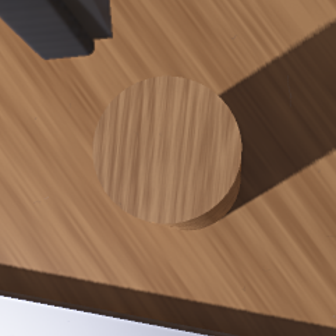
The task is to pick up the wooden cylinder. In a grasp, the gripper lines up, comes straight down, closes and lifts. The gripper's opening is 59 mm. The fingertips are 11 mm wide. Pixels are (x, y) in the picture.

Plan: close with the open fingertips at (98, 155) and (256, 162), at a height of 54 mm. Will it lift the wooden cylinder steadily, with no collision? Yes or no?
Yes
